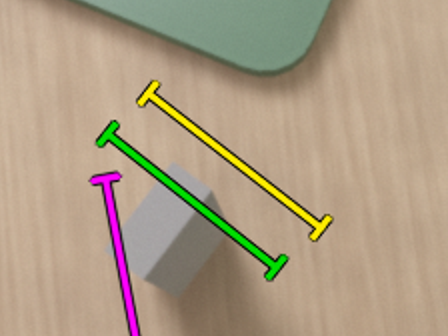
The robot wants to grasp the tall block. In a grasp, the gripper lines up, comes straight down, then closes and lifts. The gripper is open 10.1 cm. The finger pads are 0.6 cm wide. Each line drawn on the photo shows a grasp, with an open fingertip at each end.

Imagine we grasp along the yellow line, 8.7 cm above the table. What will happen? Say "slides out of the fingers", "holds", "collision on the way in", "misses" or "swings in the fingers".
misses
